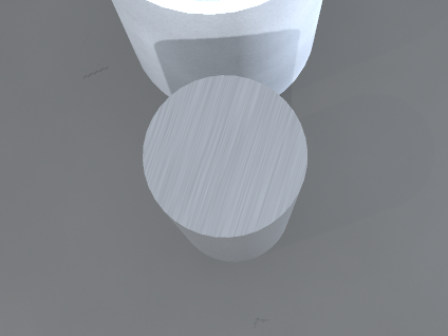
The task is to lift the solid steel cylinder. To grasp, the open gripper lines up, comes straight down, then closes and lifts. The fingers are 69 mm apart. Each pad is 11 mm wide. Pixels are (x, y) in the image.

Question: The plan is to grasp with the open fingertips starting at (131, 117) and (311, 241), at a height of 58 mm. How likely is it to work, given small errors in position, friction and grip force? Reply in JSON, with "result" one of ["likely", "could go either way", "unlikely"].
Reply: {"result": "likely"}
